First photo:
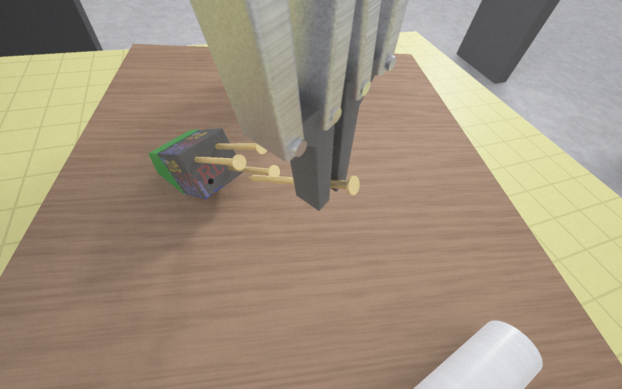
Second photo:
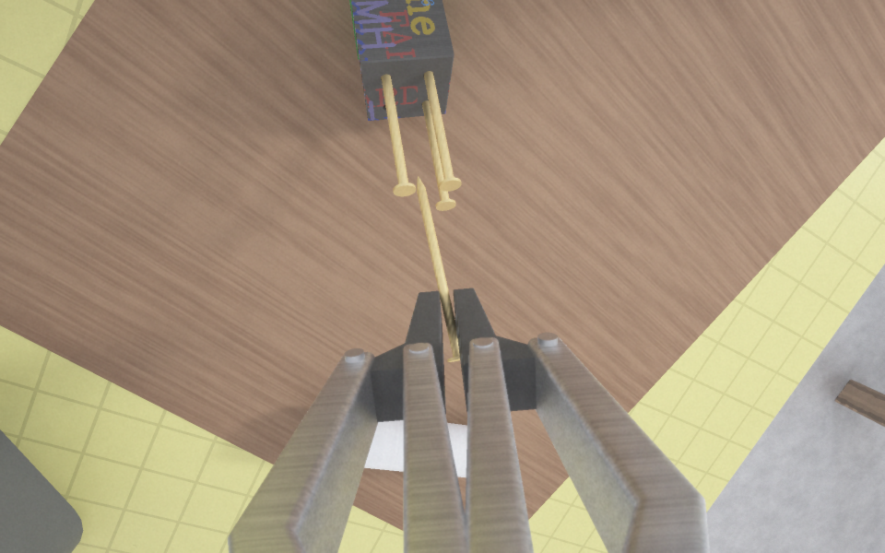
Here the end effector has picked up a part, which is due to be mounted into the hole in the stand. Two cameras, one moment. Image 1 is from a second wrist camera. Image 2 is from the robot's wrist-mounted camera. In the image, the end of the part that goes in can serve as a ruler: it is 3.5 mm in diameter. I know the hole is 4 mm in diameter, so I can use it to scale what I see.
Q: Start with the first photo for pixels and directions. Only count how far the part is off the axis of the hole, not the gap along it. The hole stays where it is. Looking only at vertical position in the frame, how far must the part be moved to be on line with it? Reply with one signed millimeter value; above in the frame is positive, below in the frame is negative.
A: -5.6 mm

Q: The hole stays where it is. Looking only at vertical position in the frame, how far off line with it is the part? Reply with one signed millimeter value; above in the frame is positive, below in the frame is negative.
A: +5.6 mm

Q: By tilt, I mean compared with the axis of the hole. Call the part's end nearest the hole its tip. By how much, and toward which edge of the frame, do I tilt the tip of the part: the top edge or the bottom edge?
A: 1.8° toward the top edge

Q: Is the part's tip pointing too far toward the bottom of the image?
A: Yes

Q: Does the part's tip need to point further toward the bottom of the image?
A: No

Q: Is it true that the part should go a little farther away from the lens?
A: No

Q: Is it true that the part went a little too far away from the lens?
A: Yes

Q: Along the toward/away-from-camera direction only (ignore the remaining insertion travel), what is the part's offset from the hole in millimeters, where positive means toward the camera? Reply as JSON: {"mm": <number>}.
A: {"mm": -4.8}
